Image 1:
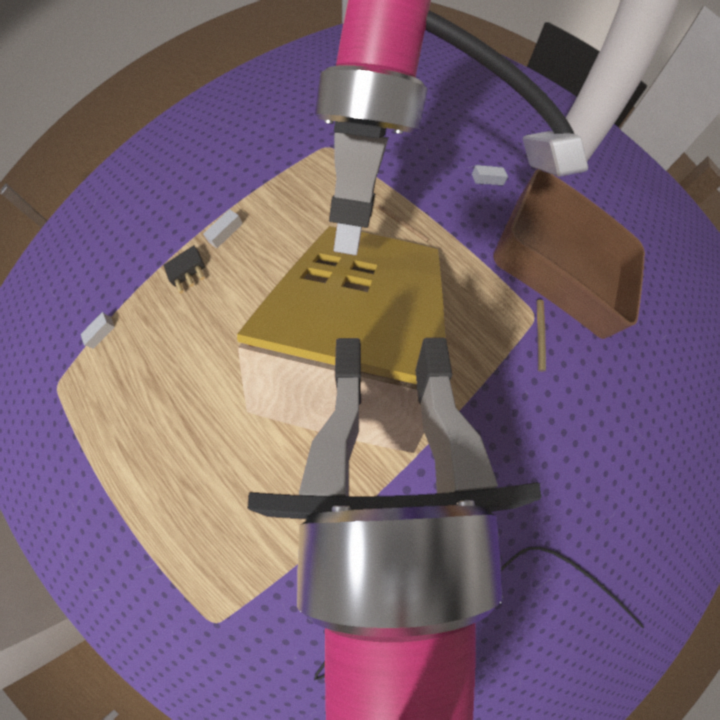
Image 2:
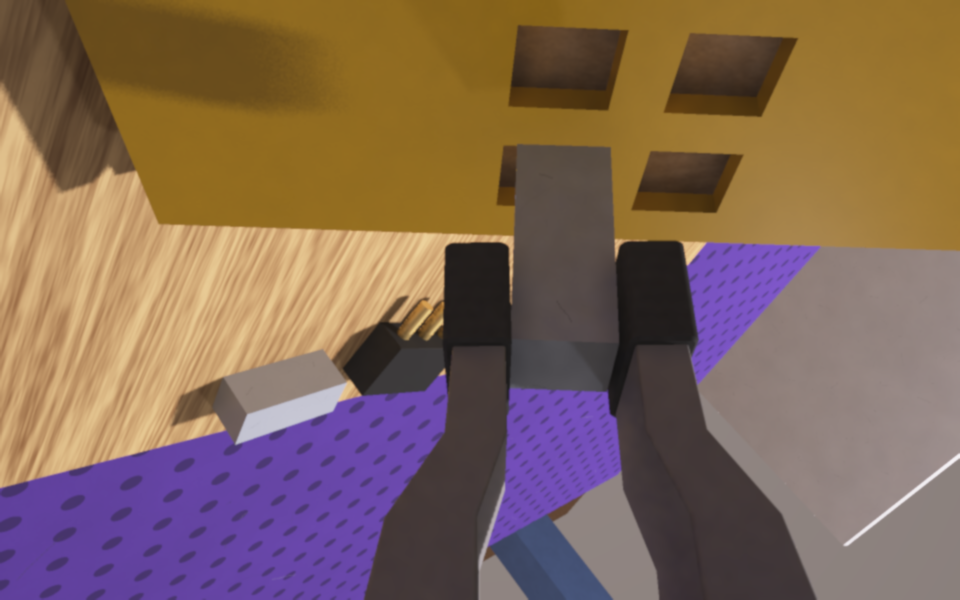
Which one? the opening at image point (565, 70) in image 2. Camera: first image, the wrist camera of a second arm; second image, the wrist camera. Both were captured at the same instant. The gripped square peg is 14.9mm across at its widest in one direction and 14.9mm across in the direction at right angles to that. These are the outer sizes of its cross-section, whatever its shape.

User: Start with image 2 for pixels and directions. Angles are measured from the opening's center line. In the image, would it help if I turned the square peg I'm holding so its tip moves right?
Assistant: No
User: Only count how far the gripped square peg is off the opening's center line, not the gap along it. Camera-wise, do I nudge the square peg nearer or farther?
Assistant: nearer
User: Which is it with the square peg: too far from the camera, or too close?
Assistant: Too far from the camera, 13 mm.
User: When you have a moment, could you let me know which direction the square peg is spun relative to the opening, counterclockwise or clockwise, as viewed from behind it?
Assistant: Counterclockwise
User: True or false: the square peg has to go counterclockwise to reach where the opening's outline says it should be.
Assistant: False.
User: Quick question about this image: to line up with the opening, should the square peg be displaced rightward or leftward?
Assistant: It should be displaced rightward.
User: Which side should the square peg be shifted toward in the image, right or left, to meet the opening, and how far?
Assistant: Right, 2 mm
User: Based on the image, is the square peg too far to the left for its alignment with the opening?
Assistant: Yes
